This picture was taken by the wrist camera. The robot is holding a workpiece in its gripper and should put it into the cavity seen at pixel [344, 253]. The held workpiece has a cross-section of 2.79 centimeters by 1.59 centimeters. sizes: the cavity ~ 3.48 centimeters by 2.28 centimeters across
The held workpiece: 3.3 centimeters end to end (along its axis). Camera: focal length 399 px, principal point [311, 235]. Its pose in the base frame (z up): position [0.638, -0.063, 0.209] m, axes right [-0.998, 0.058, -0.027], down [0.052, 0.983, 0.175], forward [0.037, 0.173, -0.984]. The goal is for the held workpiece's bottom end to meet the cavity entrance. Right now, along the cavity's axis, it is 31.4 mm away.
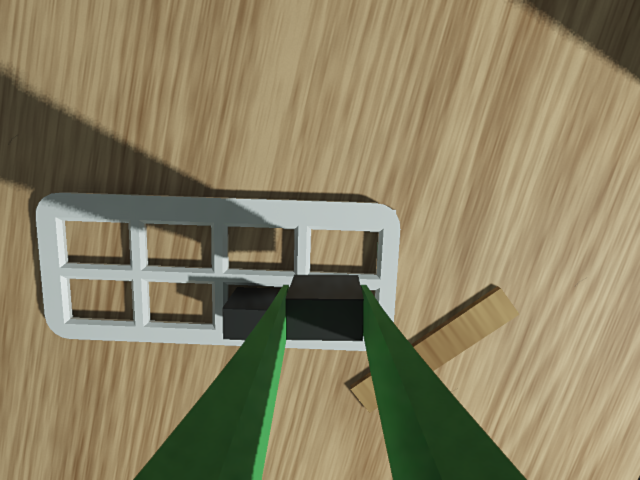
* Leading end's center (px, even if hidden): [326, 291]
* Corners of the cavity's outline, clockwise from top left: [310, 229], [379, 232], [376, 275], [309, 273]
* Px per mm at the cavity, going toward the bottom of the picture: 1.9
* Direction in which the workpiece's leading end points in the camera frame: [0.05, -0.17, 0.98]
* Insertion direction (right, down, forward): [0.03, -0.18, 0.98]
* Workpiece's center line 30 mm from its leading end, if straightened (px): [326, 317]
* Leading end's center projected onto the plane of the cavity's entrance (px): [325, 272]
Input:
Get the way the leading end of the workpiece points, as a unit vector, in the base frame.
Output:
[-0.03, 0.00, -1.00]
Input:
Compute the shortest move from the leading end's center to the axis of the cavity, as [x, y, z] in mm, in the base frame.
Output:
[-10.0, -9.9, 0.0]
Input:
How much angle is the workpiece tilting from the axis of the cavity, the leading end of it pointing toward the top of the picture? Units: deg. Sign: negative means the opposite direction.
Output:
0
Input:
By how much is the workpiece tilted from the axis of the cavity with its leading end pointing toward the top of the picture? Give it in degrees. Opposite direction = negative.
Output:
0
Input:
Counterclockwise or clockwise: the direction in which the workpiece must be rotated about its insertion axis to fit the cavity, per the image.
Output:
clockwise
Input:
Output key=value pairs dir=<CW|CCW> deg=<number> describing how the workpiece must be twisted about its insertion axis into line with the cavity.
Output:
dir=CW deg=2
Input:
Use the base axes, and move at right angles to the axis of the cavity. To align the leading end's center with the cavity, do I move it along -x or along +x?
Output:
-x
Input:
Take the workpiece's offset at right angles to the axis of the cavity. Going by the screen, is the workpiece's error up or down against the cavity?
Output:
The error is down on the screen.
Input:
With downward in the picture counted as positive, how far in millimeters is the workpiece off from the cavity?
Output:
+10.5 mm
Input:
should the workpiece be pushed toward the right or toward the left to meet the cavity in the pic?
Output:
toward the right
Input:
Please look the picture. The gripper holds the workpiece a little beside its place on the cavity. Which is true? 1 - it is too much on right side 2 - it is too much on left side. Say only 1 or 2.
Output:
2
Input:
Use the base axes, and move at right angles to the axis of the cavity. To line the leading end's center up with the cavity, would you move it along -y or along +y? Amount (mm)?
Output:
-y, 9.9 mm
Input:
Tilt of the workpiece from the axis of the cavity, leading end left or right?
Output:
Right
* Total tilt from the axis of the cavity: 2°
